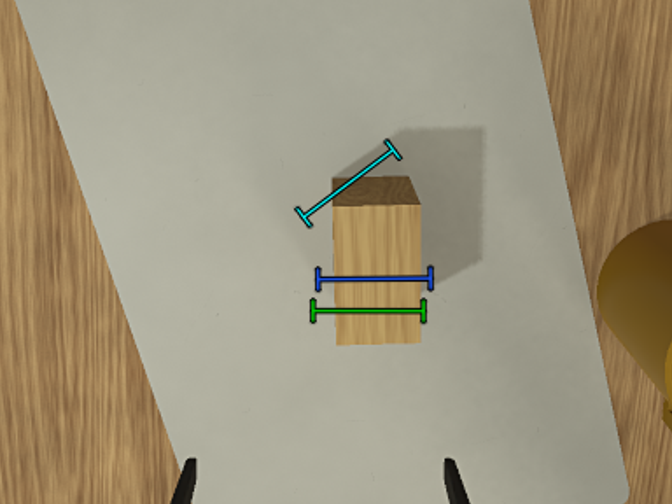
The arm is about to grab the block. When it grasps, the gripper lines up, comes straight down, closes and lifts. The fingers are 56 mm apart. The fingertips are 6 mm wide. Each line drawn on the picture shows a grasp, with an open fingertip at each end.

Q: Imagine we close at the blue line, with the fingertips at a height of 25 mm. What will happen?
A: It's held firmly, and lifts cleanly.
